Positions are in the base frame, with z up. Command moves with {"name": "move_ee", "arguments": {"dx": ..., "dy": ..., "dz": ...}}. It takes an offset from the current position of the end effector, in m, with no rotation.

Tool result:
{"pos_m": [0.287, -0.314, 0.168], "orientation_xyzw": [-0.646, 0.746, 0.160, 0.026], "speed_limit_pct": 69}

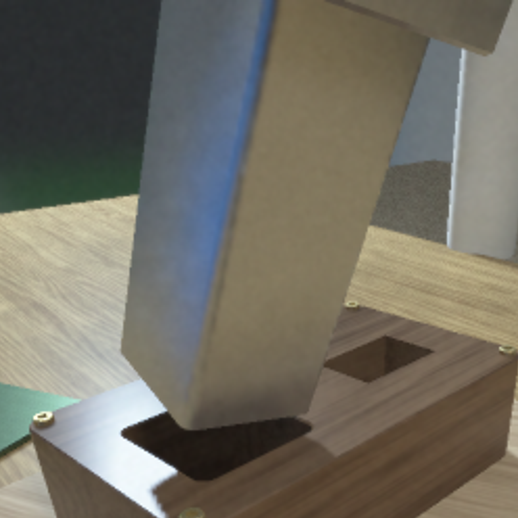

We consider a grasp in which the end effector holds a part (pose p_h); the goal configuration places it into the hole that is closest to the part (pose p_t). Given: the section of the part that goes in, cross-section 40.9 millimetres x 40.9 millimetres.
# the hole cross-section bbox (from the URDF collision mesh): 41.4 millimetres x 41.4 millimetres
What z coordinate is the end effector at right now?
0.168

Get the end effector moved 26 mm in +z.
{"name": "move_ee", "arguments": {"dx": 0.000, "dy": 0.000, "dz": 0.026}}
